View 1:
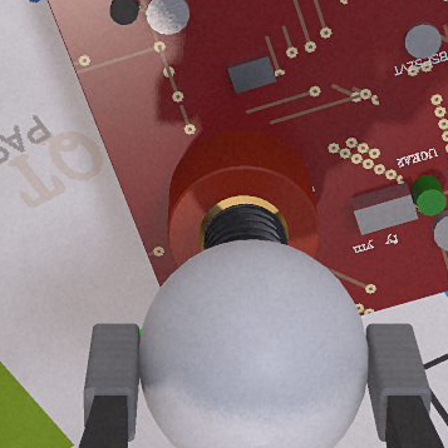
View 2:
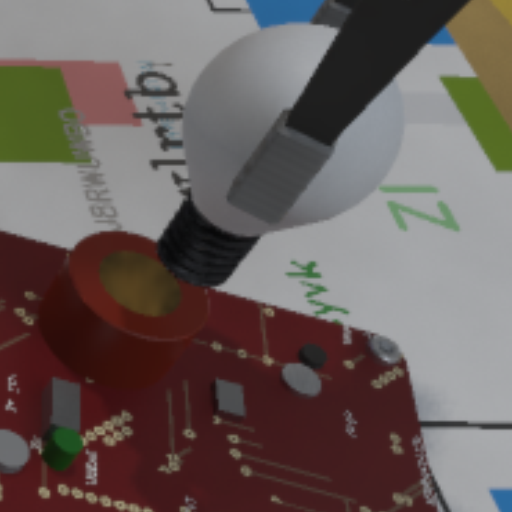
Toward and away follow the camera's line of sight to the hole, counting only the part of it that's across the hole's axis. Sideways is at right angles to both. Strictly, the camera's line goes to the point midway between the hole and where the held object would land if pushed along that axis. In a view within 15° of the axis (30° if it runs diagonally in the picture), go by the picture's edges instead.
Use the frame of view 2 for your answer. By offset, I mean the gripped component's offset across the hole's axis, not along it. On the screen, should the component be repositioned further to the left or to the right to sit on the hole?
It should be repositioned further to the left.

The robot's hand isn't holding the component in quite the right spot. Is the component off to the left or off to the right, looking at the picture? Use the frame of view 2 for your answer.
It's off to the right.
